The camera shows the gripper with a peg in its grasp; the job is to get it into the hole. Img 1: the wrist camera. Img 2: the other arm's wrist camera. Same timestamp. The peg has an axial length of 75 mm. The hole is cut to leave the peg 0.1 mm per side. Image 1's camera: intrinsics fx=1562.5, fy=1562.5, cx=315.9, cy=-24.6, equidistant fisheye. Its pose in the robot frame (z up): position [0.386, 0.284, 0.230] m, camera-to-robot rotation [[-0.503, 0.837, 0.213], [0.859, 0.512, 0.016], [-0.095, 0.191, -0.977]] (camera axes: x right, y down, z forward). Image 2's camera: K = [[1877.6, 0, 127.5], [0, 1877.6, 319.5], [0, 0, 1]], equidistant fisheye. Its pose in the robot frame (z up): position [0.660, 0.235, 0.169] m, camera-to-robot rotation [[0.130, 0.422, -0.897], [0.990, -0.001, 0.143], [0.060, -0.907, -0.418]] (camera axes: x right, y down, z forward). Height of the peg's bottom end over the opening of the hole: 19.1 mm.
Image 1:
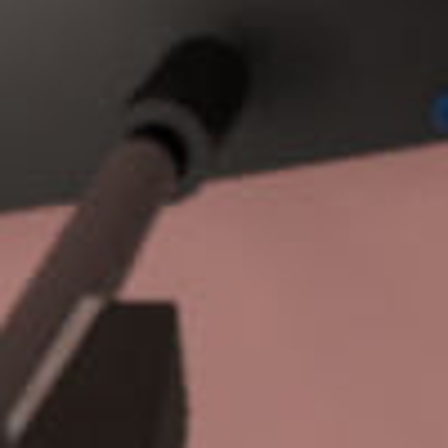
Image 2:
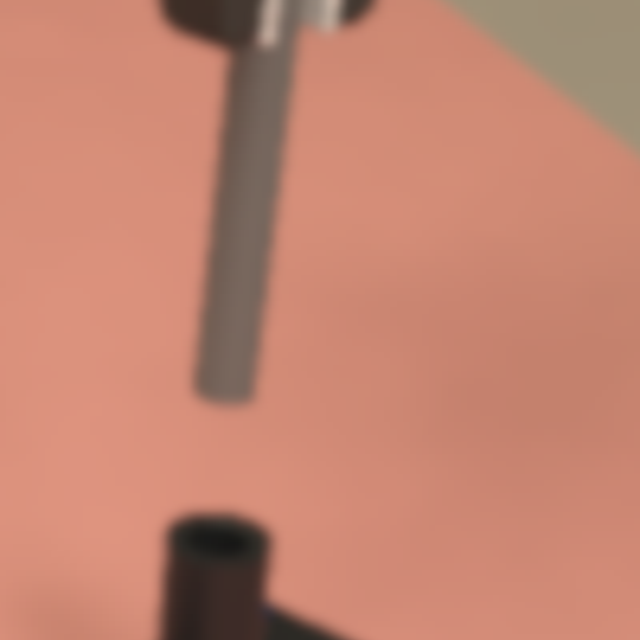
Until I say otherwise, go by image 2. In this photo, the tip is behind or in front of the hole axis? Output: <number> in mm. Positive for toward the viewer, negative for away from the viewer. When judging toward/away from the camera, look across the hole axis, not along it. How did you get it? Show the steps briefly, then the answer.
Image 2: tip at [223, 391], hole at [219, 538]
Image 1: tip at [139, 173], hole at [156, 154]
Let g be the gap along the axis, d the offset away from image 2's camera, and s the offset to the right in image 2
s ≈ -1.2 mm
In image 2 it looks 18.5 mm out along the axis: 0.86 g + 0.52 d = 18.5
In image 1 it looks 2.9 mm out along the axis: 0.36 g - 0.92 d + 0.17 s = 2.9
Solving: g = 19.0 mm, d = 4.1 mm
=> -4.1
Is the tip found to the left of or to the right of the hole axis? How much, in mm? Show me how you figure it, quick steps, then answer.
Tip at [223, 391], hole at [219, 538]
Gap along the axis ≈ 19.1 mm
Pushed straight in, it lands at [211, 521]
Its miss has a component of 9.6 px to the left
Scale that way ≈ 7.69 px/mm
Offset = 9.6 / 7.69 = 1.2 mm
=> left, 1.2 mm
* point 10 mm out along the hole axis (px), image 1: [140, 179]
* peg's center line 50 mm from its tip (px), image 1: [34, 361]
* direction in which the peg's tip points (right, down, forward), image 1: [0.08, -0.20, 0.98]
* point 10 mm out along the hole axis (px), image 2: [225, 471]
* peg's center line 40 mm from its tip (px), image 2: [258, 89]
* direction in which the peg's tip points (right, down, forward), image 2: [-0.08, 0.91, 0.41]
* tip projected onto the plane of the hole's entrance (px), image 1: [170, 126]
